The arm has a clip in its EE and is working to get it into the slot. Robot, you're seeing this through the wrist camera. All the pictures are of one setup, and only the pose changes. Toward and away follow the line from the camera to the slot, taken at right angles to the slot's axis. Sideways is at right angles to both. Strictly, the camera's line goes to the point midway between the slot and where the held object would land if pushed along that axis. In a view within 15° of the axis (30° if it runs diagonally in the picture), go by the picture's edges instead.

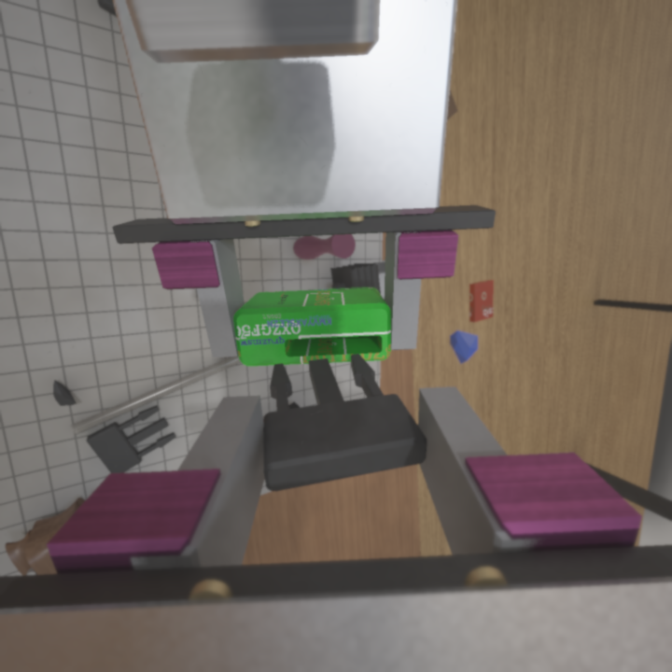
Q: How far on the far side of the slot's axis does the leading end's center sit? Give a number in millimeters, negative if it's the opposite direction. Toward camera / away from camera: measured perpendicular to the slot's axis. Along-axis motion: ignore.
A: +5.9
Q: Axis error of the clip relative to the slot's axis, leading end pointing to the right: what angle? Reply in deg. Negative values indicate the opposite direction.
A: -11
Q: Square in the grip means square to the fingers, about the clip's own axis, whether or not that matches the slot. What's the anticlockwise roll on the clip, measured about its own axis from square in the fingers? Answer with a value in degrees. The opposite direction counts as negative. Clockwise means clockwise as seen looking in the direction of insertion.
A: 0
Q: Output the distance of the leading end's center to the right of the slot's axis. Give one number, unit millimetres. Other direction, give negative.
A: -5.5
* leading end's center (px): [318, 365]
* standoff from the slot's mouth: 5.6 mm

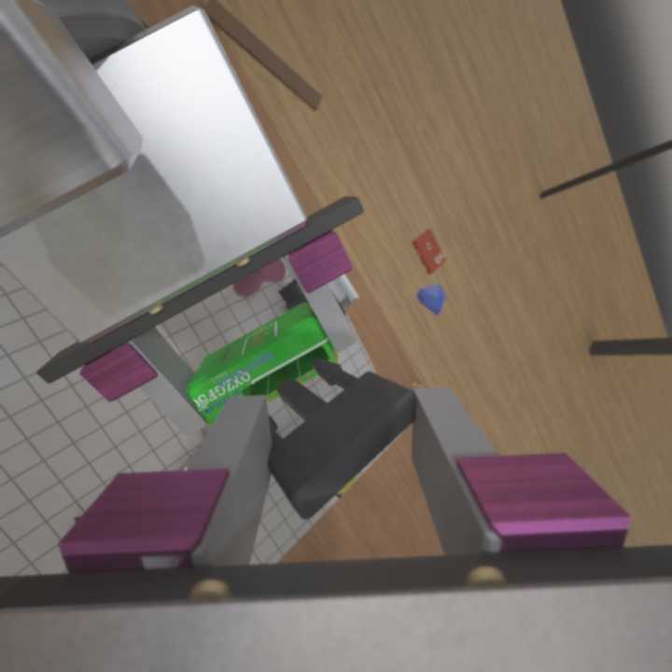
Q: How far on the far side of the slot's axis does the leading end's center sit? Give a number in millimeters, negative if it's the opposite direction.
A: 0.0
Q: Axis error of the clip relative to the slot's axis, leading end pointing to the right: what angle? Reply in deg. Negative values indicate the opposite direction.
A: -20
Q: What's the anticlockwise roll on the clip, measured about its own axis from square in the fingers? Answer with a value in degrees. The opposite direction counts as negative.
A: +26
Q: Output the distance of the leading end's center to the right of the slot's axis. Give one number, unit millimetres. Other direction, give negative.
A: 0.0
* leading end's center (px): [286, 388]
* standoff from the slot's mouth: 13.0 mm

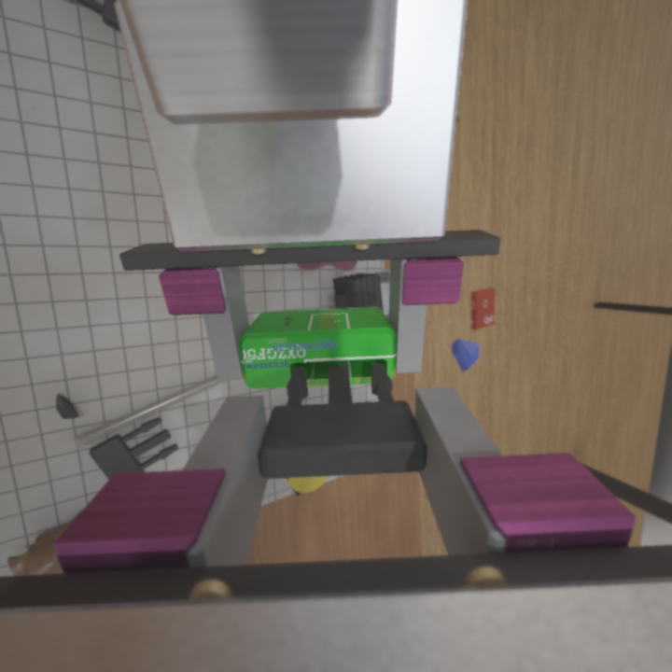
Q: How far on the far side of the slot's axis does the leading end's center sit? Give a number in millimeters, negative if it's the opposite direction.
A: 0.0
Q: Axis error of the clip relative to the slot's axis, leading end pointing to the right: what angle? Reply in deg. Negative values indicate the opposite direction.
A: 0
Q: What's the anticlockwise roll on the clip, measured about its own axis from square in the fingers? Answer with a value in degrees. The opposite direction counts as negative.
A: 0
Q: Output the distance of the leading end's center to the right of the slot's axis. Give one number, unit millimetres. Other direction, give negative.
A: 0.0
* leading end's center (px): [338, 372]
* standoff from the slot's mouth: 2.4 mm

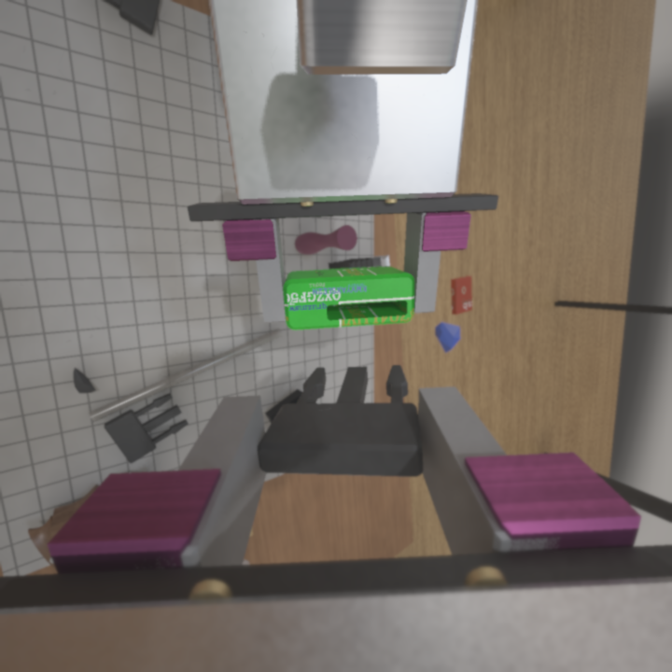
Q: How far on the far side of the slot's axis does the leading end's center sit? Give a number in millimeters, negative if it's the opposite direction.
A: +10.2
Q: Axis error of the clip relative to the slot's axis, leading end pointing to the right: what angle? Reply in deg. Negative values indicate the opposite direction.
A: +13
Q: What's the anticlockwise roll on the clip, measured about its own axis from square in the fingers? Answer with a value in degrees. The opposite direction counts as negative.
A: +3
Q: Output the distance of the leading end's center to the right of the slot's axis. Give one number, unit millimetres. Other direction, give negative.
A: -16.0
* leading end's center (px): [358, 373]
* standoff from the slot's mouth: 32.1 mm
